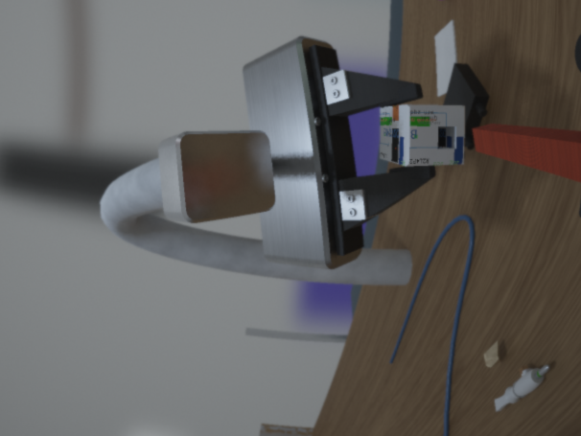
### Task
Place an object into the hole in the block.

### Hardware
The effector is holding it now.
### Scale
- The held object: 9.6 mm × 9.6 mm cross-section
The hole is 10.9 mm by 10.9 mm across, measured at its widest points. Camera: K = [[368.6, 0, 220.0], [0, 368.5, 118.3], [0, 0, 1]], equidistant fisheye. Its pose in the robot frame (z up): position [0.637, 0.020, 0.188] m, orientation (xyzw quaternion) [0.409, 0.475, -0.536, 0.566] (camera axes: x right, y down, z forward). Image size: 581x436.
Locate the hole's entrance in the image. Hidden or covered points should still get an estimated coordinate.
[447, 137]

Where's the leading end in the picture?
[483, 137]

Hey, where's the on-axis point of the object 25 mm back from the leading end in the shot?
[509, 142]

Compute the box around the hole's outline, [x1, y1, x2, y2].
[437, 126, 456, 149]

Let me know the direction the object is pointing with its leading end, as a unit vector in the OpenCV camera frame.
[0.29, -0.02, 0.96]

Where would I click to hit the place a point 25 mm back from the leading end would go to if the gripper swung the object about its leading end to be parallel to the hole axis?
[520, 140]

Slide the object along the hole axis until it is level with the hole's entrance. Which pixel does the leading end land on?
[451, 135]

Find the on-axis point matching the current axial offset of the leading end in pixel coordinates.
[479, 140]

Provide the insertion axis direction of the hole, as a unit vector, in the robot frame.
[0.10, -0.99, 0.13]

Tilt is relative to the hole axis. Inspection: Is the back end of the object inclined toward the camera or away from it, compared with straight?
The back end is inclined 12° toward the camera.

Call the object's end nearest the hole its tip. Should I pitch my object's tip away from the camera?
No.

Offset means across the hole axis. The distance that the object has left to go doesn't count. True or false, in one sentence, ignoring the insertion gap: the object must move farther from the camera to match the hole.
False, it must not move farther from the camera.

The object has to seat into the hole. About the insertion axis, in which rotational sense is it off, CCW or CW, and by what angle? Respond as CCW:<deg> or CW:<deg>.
CCW:13

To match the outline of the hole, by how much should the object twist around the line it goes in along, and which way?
Clockwise, 13°.

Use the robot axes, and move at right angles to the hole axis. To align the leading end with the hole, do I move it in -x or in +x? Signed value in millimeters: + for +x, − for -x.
+1

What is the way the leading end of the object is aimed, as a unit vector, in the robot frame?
[0.07, -0.99, -0.08]

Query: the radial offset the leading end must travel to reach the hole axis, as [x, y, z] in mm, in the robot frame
[1.3, 0.4, 2.2]

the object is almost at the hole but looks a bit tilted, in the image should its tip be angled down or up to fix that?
its tip should be angled down.

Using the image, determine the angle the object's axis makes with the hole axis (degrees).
12
